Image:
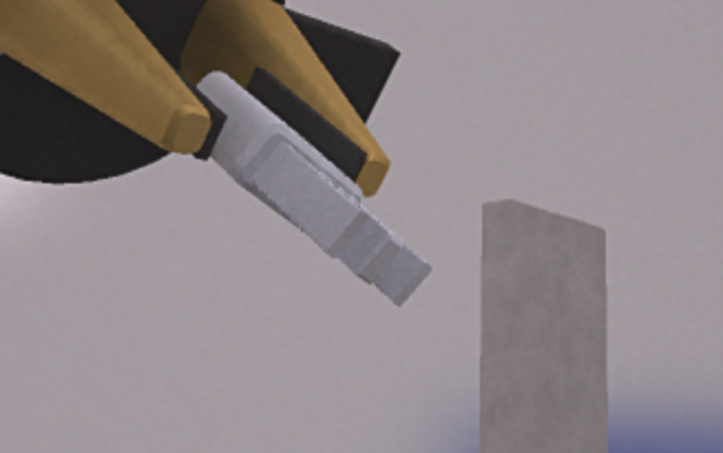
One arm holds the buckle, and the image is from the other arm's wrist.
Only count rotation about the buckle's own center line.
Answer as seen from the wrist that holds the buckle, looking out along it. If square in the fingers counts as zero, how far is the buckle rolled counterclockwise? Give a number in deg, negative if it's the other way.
19.0

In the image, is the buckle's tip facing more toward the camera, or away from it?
Toward
